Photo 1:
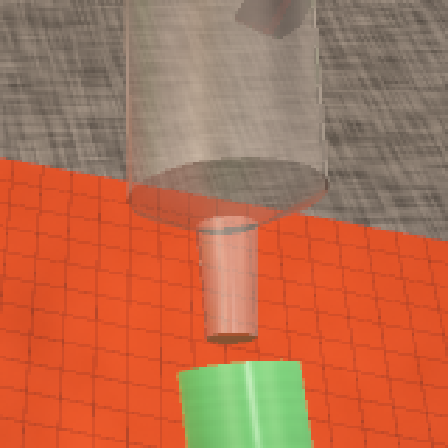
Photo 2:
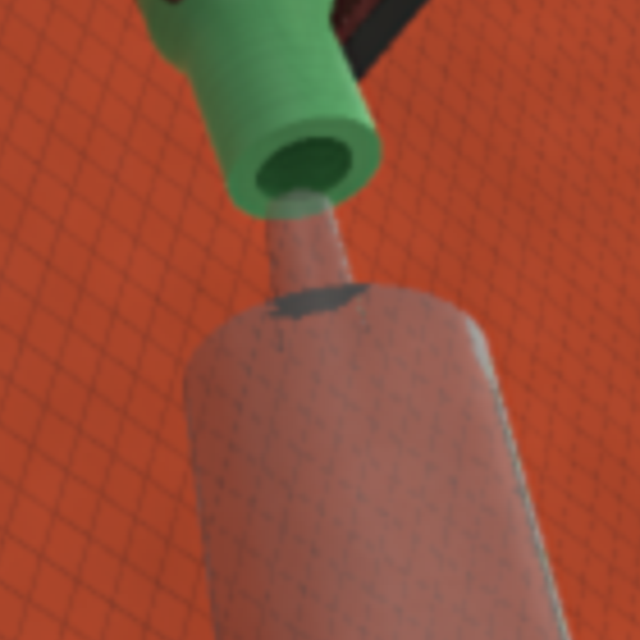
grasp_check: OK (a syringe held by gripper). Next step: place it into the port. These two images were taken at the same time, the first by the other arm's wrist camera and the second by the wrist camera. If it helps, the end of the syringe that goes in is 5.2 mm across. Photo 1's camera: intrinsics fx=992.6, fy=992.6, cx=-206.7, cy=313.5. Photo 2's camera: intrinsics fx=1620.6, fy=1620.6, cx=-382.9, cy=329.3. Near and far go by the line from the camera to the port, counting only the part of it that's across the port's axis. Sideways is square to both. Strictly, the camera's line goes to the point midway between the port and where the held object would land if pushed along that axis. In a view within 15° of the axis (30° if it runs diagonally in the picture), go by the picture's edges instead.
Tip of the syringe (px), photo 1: [231, 338]
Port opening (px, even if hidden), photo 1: [238, 369]
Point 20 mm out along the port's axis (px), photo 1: [210, 154]
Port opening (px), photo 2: [304, 170]
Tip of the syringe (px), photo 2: [297, 211]
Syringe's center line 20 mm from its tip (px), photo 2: [347, 459]
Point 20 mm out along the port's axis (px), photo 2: [400, 412]
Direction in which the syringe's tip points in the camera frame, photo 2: [0.11, -0.77, 0.62]
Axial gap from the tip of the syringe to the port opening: 2.9 mm
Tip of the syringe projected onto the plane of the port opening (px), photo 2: [284, 179]
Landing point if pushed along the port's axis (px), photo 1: [235, 370]

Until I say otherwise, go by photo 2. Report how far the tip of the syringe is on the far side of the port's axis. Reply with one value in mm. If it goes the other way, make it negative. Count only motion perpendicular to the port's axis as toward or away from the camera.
0.3

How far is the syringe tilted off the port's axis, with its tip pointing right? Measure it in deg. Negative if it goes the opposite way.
6

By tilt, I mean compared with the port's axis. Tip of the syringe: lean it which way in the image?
Left

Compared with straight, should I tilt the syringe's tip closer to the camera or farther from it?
Closer to the camera.

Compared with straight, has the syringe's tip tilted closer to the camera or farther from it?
Farther from the camera.
